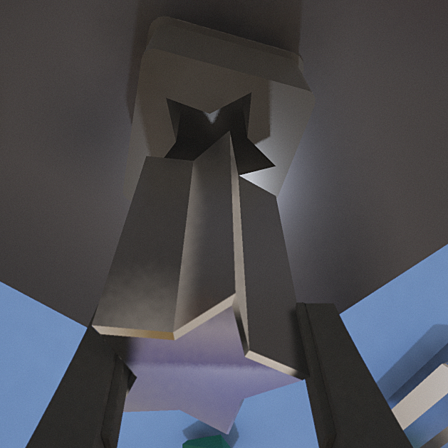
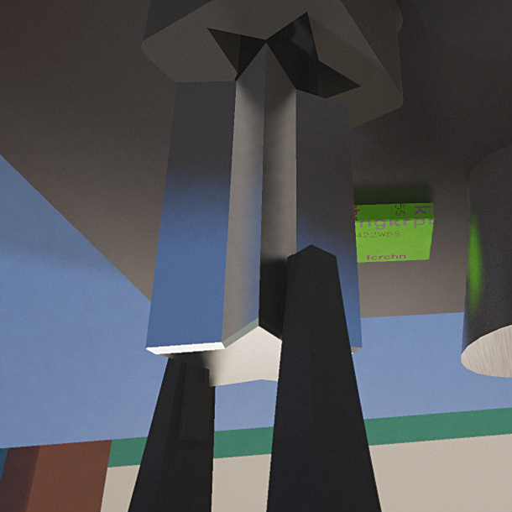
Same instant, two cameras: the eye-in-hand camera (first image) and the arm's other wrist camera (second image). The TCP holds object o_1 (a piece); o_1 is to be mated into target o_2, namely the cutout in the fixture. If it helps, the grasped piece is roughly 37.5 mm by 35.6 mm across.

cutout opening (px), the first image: (212, 150)
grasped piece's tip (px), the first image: (206, 193)
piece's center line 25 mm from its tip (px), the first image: (203, 244)
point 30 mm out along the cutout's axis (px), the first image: (211, 200)
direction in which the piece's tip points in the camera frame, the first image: [0.02, -0.63, 0.78]
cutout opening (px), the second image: (282, 77)
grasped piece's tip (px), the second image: (267, 111)
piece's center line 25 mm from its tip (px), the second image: (264, 196)
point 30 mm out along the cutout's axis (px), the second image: (279, 168)
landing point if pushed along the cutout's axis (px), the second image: (269, 61)
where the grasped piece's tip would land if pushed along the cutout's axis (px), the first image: (206, 166)

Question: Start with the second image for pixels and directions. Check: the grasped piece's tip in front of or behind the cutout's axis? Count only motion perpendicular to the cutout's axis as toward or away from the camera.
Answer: in front

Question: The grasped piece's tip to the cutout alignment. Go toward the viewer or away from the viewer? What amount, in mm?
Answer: 4.4 mm away

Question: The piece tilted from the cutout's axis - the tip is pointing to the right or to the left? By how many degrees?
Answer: 1.1 deg left

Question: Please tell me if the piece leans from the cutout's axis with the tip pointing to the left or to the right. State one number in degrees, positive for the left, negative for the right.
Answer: +1.1

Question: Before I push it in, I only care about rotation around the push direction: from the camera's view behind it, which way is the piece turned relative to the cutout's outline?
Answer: Counterclockwise

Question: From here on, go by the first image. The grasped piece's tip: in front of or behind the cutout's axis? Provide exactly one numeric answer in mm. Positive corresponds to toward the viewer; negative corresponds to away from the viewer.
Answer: -5.3
